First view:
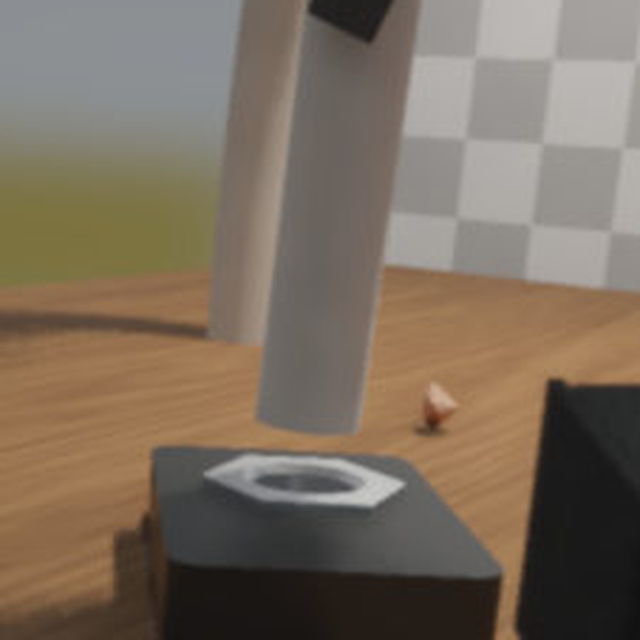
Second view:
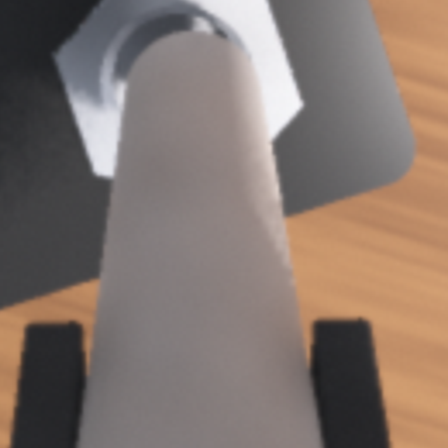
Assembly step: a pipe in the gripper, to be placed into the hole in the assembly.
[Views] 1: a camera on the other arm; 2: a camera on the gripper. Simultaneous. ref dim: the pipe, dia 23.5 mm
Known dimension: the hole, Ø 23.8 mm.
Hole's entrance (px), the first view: x=304, y=478
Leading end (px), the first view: x=306, y=423
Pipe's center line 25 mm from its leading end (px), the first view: x=321, y=312
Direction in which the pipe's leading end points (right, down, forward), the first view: [-0.10, 0.95, 0.28]
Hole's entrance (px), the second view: x=177, y=82
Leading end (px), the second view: x=193, y=97
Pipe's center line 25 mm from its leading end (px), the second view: x=194, y=158
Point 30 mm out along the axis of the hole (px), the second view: x=175, y=141
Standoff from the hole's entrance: 12 mm
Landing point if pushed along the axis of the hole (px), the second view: x=193, y=76
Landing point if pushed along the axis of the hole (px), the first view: x=302, y=474

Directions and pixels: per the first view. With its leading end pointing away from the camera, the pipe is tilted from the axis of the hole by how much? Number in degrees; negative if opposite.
0

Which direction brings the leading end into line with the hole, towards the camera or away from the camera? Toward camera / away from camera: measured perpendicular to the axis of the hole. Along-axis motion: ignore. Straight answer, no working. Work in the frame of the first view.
Towards

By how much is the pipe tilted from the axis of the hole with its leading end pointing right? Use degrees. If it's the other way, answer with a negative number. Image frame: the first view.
-3

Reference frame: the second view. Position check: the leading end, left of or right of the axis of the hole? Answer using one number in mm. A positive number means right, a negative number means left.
3

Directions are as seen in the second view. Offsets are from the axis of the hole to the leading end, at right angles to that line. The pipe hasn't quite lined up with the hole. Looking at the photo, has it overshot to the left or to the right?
It has overshot to the right.
